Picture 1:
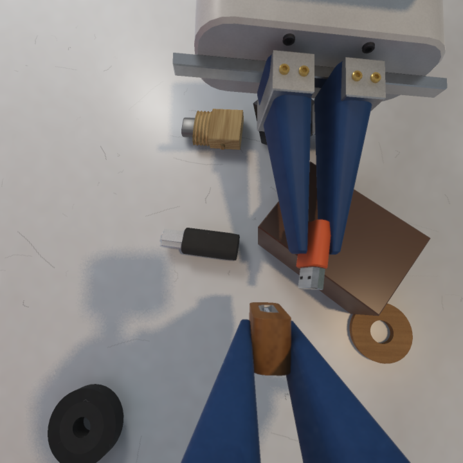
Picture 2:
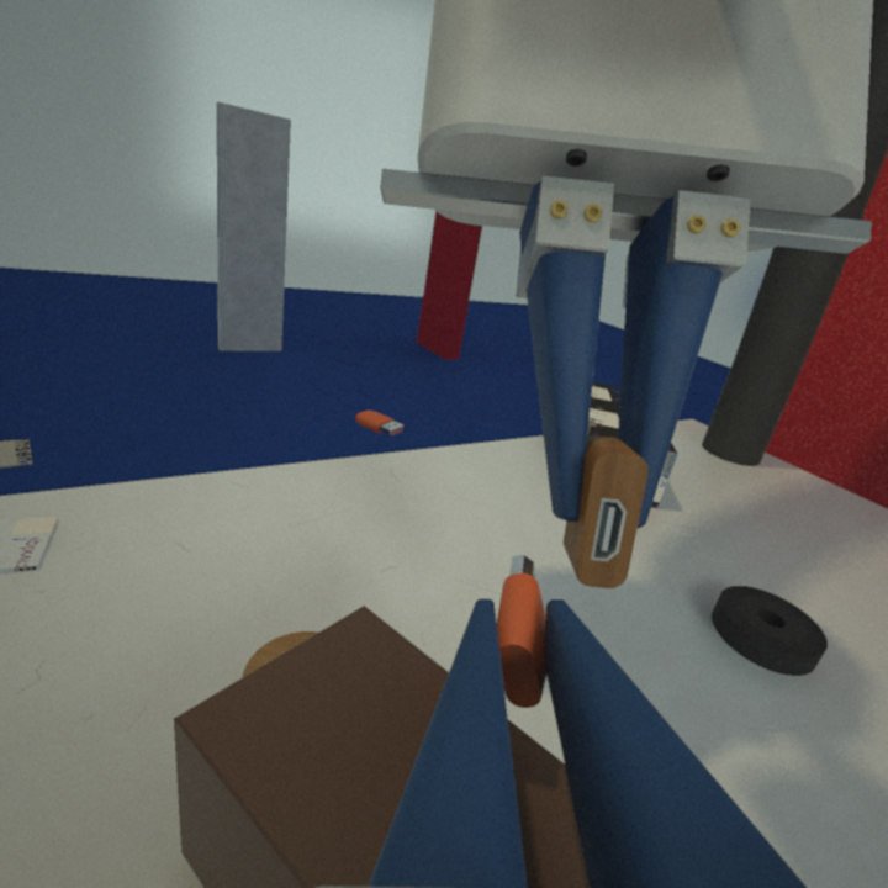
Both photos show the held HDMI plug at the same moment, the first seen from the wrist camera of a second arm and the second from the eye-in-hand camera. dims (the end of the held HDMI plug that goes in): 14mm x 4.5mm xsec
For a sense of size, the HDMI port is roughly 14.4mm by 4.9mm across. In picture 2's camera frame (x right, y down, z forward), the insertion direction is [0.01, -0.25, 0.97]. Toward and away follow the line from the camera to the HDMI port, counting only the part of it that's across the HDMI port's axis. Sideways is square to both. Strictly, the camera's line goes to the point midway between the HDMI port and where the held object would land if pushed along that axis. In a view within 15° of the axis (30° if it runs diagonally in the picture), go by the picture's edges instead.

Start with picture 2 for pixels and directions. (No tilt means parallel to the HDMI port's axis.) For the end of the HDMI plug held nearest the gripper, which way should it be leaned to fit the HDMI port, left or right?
right
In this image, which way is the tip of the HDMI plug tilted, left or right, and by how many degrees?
Right, 12 degrees
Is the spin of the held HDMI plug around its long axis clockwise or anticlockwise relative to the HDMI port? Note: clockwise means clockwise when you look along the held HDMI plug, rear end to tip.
Anticlockwise
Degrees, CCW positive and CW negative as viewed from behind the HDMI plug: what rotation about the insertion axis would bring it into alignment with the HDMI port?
-19°
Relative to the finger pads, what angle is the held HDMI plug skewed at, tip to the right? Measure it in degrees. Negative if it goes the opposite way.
+10
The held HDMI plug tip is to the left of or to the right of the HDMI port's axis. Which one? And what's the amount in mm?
Left, 21.9 mm
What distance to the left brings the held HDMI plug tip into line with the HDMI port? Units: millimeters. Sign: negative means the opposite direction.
-21.9
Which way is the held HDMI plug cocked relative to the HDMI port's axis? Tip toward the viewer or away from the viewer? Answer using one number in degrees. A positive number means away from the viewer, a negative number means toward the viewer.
-3
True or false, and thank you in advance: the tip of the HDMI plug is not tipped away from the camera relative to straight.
True
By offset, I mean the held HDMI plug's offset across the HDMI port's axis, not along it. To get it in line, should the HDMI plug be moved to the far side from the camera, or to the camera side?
To the camera side, 0.7 mm.
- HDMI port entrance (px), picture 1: (267, 308)
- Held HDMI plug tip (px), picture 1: (308, 288)
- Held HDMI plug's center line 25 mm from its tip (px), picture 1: (315, 232)
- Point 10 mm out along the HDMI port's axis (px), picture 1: (267, 282)
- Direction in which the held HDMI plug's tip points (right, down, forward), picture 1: [-0.18, 0.96, -0.24]
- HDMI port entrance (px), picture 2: (609, 530)
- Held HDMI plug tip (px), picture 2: (528, 580)
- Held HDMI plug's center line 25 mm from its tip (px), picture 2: (520, 659)
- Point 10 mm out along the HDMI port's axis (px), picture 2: (621, 549)
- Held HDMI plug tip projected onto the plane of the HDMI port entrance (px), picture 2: (525, 566)
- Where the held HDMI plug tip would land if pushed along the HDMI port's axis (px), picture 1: (308, 304)
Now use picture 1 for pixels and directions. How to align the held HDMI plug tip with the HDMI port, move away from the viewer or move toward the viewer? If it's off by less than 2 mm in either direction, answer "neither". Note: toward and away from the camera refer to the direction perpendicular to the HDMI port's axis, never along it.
Toward
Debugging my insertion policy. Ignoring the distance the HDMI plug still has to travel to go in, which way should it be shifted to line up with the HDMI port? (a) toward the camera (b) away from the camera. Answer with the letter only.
a
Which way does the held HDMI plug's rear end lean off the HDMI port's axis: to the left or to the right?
Right
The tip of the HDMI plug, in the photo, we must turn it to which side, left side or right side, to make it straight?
right
